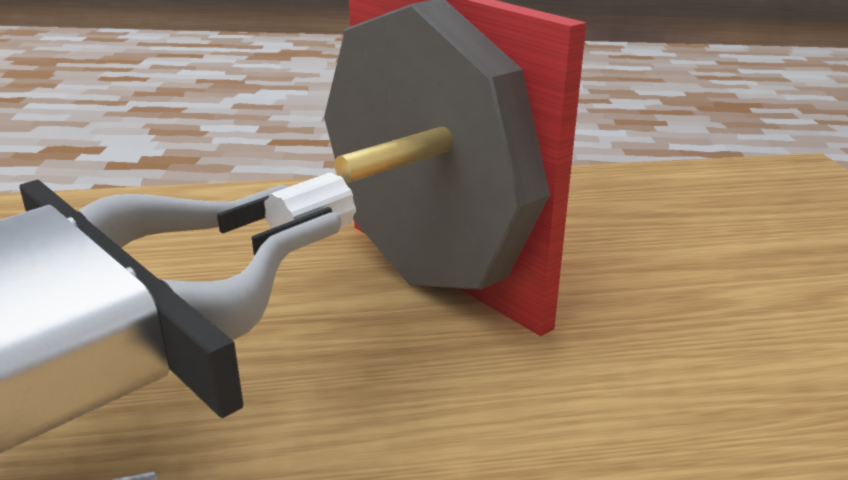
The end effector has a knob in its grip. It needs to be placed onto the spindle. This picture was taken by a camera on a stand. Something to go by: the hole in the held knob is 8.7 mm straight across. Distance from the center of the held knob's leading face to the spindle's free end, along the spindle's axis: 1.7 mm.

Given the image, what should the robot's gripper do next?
Swing the knob's back end 2 degrees toward the top of the picture, pivoting on its leading end. Shift the knob 7.9 mm toward the top of the picture and 4.1 mm nearer to the camera. Then guide it straight on.
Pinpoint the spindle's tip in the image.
(342, 169)
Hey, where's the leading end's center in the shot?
(339, 198)
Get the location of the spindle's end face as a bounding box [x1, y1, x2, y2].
[334, 155, 351, 183]
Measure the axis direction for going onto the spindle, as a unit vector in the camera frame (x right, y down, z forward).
[0.75, -0.29, 0.59]
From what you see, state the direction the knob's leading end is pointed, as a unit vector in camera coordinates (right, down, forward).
[0.74, -0.33, 0.59]
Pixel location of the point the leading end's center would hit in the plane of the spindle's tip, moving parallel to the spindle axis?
(344, 197)
